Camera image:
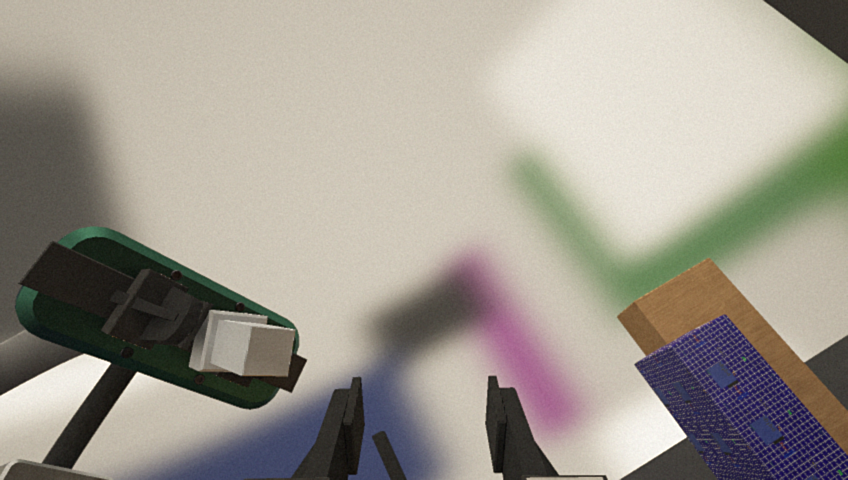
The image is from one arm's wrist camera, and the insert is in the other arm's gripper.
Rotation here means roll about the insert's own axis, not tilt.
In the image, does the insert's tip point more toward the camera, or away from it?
Toward
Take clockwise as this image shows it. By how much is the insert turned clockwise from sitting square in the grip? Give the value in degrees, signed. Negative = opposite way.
-19.0
